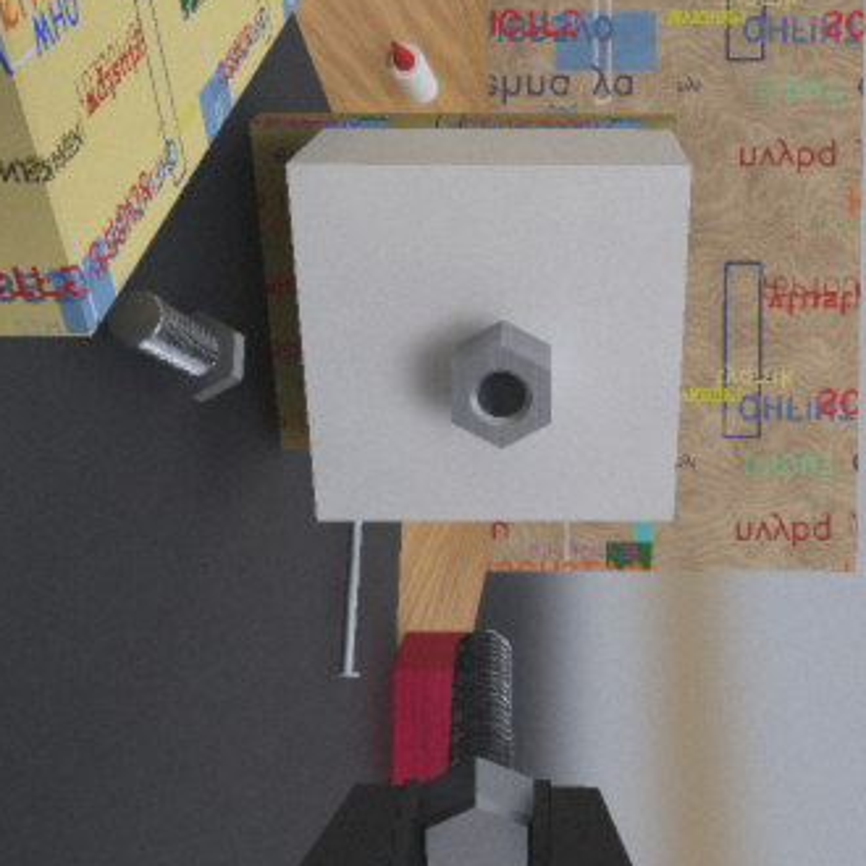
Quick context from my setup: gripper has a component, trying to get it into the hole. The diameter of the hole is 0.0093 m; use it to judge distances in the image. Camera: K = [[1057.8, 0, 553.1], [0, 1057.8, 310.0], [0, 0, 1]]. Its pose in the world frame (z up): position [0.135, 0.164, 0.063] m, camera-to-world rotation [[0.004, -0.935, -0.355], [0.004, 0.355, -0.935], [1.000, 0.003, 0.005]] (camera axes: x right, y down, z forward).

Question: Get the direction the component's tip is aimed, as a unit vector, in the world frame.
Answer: [0.03, -1.00, -0.04]

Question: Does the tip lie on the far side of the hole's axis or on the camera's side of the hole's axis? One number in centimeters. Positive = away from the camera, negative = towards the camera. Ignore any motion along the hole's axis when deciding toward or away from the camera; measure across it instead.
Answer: 1.04

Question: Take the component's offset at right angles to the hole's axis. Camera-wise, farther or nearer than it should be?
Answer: Farther

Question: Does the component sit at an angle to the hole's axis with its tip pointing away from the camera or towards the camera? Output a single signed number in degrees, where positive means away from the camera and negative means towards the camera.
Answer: -1

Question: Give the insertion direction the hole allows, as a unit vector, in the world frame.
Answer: [0.00, -1.00, 0.00]

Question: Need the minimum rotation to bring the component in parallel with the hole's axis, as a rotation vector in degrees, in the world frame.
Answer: [-2, 0, -2]

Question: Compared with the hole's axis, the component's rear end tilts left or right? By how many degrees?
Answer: 2° right

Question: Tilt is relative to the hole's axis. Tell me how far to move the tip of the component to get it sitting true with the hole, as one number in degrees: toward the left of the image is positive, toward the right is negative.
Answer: -2°
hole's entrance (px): (501, 397)
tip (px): (482, 651)
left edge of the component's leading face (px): (454, 649)
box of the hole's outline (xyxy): [476, 374, 526, 420]
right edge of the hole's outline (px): (526, 400)
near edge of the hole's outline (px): (503, 374)
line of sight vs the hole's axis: 26°
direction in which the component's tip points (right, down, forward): [-0.04, -0.38, 0.92]
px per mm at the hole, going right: 5.4
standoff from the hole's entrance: 5.82 cm
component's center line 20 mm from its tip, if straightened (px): (472, 761)
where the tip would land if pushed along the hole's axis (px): (500, 447)
